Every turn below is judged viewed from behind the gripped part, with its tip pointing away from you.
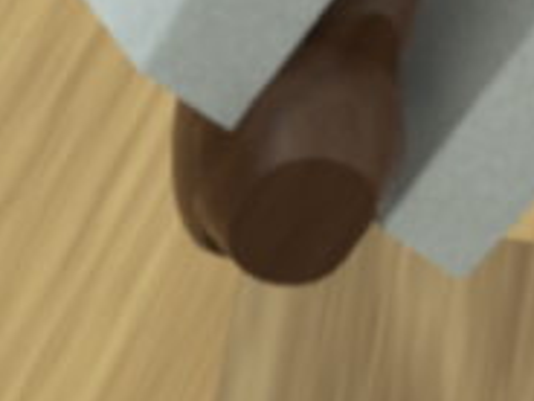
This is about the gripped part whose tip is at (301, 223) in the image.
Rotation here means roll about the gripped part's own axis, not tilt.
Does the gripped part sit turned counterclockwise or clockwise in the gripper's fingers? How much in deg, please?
Clockwise, 14 degrees
